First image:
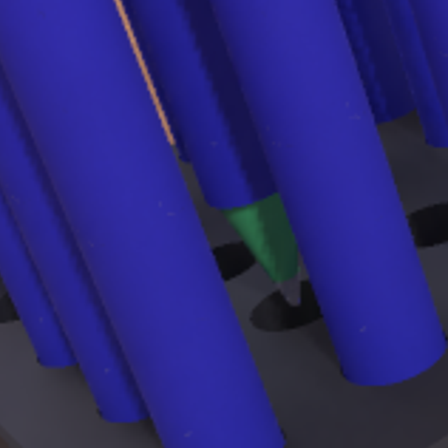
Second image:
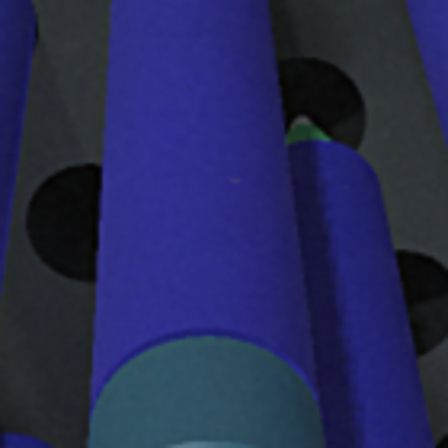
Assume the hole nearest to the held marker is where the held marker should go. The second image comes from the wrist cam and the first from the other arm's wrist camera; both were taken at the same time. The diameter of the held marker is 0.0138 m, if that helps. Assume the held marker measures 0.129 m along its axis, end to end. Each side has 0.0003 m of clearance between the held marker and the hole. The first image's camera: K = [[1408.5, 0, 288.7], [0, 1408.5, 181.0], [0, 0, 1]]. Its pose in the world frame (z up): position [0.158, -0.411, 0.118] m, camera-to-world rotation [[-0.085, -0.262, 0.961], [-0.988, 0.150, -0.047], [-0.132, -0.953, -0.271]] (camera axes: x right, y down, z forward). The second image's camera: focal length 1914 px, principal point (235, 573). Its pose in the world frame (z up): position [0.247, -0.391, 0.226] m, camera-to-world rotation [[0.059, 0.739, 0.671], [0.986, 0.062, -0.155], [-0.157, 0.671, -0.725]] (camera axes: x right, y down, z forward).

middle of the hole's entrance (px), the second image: (299, 121)
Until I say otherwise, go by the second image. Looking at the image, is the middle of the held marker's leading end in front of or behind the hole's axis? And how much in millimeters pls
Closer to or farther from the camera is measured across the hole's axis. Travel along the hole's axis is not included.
0.0 mm
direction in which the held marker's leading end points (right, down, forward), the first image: [0.31, 0.88, 0.36]
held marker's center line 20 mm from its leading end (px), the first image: (251, 181)
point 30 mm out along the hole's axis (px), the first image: (228, 117)
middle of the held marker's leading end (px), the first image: (295, 303)
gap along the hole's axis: 0.2 mm
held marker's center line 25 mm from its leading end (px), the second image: (316, 230)
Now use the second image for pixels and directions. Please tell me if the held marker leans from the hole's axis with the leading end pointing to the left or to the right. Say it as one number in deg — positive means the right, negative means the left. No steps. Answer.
0
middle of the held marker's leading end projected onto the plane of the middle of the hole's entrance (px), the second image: (301, 121)
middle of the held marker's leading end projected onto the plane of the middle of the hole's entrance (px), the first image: (295, 304)
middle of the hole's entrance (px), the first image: (297, 304)
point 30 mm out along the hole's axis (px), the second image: (318, 254)
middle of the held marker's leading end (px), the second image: (301, 122)
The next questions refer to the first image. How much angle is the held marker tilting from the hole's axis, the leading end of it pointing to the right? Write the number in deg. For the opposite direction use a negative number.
0
